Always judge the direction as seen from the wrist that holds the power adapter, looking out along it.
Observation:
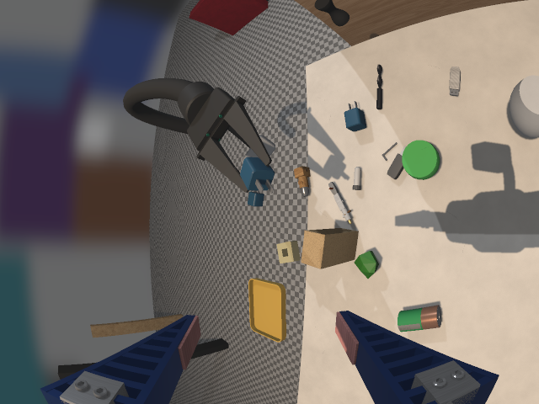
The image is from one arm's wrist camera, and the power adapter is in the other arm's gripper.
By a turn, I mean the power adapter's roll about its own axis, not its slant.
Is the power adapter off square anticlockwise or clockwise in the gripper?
clockwise
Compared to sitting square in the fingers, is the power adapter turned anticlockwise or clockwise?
clockwise
